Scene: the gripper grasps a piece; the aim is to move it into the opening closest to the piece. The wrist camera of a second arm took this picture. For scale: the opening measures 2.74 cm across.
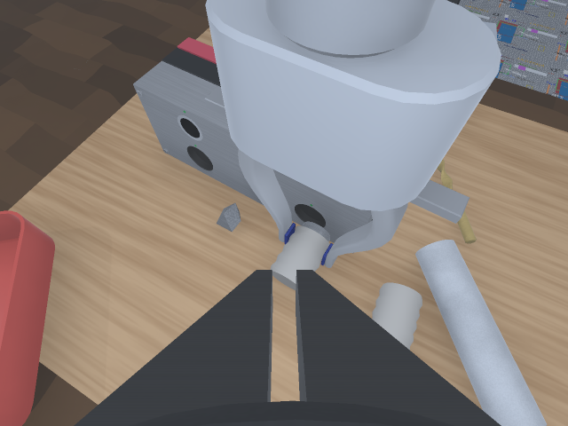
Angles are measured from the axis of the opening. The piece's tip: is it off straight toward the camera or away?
Toward, by 5°.

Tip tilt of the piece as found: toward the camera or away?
As found, the tip is tilted 5° toward the camera.

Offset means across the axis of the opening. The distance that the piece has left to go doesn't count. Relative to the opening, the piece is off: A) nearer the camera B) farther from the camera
A

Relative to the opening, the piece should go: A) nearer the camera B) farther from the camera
B

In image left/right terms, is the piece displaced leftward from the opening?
No

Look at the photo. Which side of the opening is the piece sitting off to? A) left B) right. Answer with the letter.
B

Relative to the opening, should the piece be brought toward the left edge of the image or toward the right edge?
It should be brought toward the left edge.
